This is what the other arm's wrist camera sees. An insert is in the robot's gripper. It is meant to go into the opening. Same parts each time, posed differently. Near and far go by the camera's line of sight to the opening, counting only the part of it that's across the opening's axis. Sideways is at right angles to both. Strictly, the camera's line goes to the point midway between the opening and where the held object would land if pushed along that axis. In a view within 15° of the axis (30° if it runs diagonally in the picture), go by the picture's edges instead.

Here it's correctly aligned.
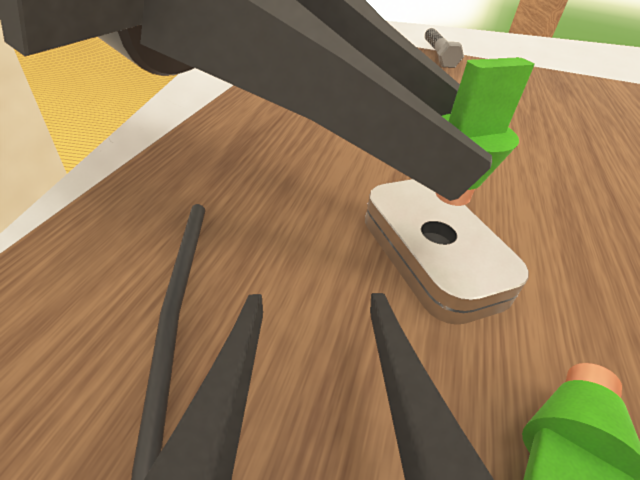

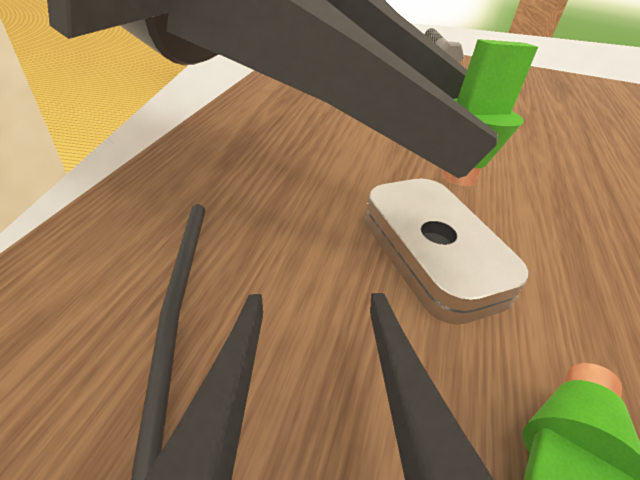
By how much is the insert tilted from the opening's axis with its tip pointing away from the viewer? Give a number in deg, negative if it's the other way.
-6

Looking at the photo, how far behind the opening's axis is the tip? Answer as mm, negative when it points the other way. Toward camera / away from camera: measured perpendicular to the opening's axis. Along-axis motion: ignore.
9

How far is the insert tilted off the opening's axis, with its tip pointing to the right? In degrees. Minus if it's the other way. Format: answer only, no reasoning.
0

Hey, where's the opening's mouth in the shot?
(438, 232)

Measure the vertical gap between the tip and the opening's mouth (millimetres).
19

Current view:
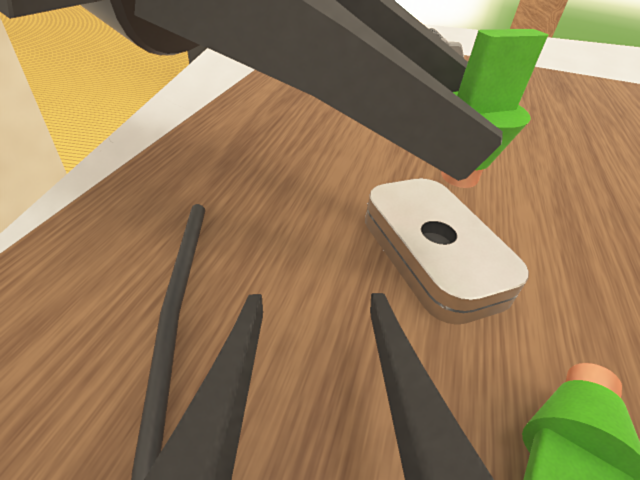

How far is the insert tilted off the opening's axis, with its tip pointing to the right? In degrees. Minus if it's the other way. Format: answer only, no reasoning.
0

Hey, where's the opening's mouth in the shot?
(438, 232)

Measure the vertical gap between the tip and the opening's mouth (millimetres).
24

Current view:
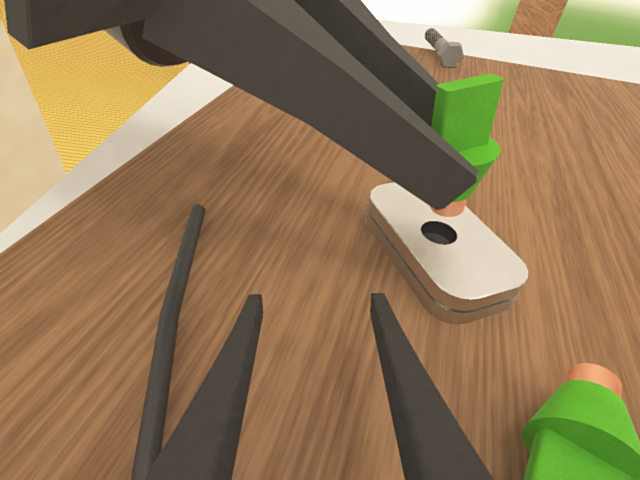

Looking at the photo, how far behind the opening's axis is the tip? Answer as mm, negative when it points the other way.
2

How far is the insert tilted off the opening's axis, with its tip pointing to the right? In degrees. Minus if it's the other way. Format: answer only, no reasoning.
7

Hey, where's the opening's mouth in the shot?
(438, 232)

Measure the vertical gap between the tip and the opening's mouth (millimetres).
10

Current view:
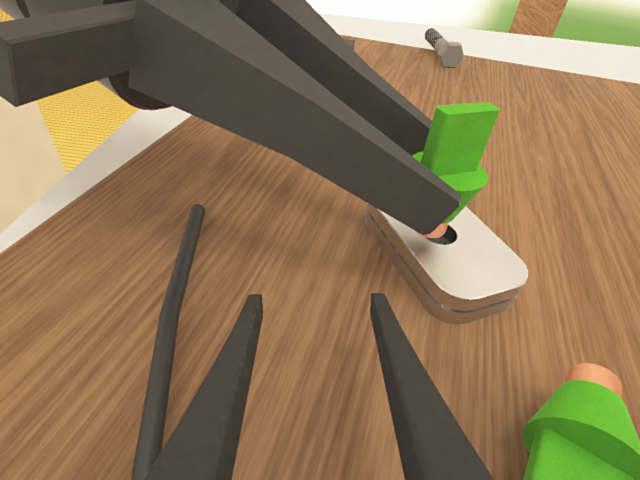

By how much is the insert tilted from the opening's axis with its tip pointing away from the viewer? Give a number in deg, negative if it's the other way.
-2

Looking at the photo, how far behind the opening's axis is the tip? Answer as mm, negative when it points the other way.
-5

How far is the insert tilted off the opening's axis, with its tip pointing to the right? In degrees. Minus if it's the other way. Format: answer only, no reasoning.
0

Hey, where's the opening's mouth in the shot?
(438, 232)

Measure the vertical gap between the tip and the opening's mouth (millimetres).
4

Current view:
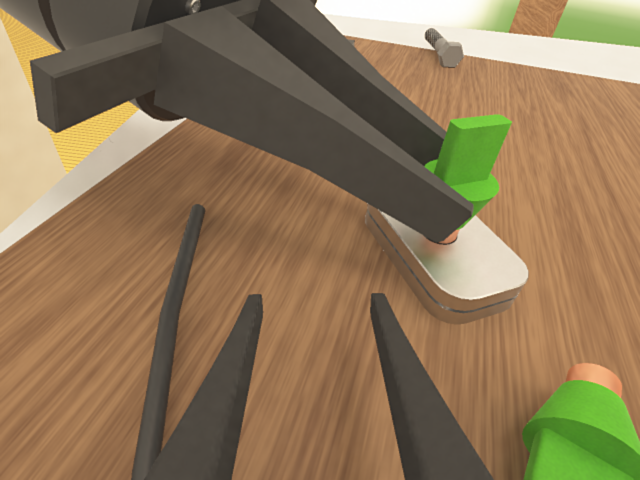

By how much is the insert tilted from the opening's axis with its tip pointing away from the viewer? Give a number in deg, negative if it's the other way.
0

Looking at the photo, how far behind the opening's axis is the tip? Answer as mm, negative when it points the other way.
0

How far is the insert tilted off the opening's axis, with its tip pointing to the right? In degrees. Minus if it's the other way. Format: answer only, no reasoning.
0

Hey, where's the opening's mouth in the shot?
(438, 232)

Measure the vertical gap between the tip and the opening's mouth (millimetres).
0

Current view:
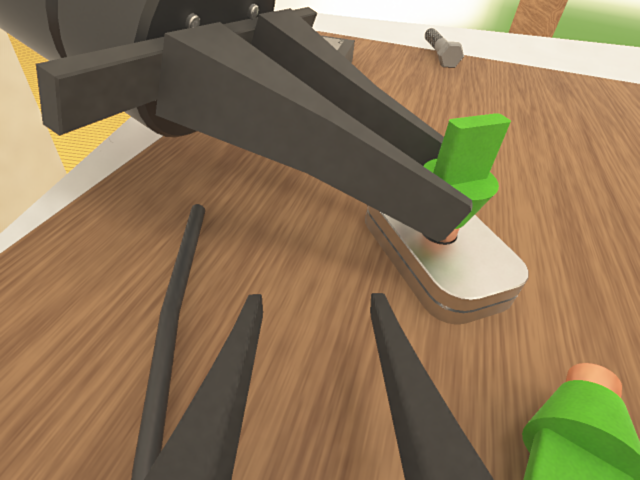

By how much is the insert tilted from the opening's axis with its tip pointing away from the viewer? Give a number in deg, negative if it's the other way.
1

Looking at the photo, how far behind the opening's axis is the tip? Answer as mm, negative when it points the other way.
0

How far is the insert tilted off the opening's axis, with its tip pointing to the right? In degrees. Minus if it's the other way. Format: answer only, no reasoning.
0

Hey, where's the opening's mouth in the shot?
(438, 232)

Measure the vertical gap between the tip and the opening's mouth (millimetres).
0
